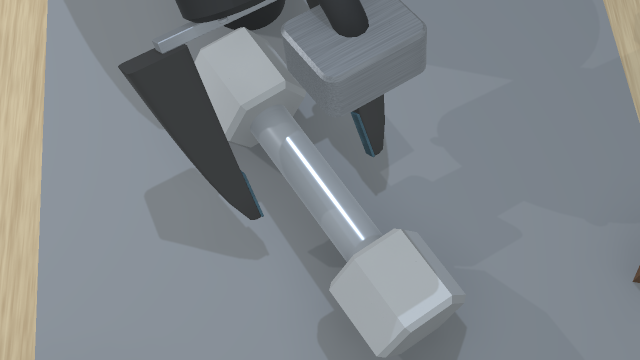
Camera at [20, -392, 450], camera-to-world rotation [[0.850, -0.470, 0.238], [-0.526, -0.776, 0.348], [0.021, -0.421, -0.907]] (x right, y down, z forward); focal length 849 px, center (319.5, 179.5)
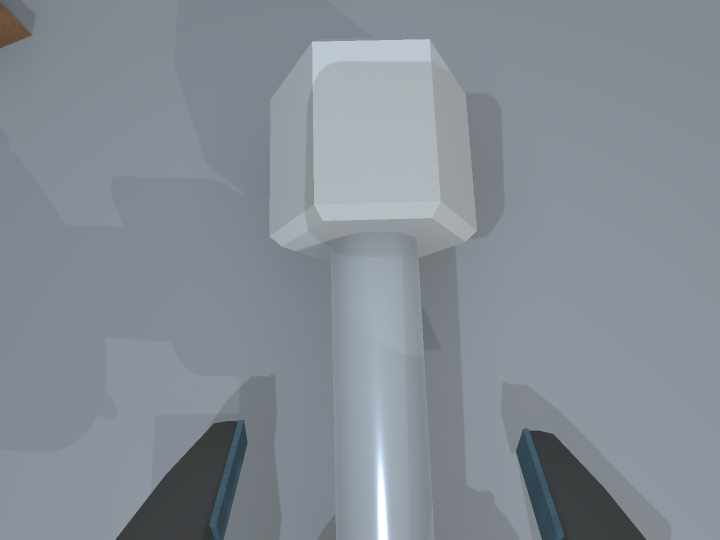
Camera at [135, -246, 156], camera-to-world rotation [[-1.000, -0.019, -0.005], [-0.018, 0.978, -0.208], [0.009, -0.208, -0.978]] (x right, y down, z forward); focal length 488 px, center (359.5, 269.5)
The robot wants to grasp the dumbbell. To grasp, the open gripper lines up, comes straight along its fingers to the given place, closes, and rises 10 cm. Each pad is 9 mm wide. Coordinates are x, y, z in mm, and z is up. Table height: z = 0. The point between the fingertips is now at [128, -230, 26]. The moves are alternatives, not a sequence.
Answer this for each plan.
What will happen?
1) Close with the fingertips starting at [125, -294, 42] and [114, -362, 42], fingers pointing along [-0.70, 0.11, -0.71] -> A finger hits the dumbbell on the way in.
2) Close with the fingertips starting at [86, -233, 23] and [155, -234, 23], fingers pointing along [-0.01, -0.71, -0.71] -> It's held firmly, and lifts cleanly.
